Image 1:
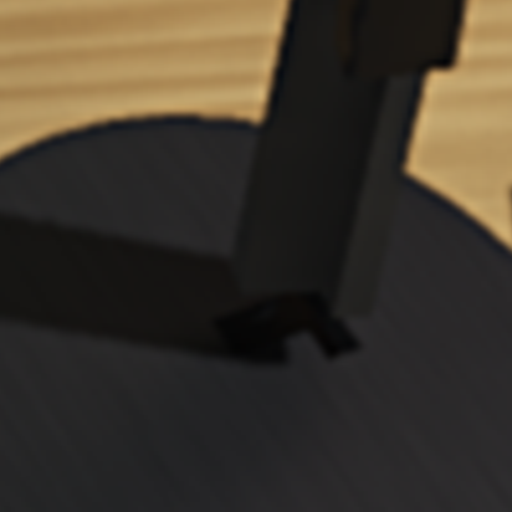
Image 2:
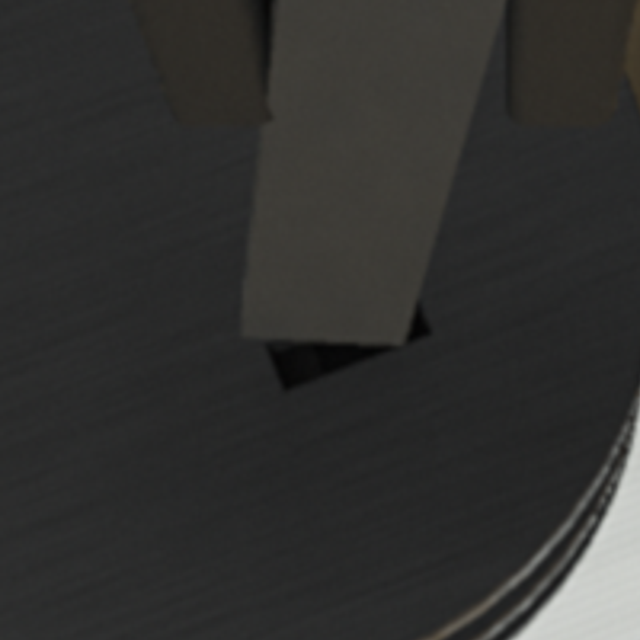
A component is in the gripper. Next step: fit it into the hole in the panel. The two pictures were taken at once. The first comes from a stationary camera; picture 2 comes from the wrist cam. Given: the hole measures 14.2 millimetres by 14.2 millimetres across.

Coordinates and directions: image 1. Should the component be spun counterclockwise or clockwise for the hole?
Counterclockwise
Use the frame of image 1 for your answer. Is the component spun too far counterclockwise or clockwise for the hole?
Clockwise
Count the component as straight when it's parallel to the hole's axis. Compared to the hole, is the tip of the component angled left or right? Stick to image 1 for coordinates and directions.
Right.
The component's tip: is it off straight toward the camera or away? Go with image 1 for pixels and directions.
Toward, by 6°.
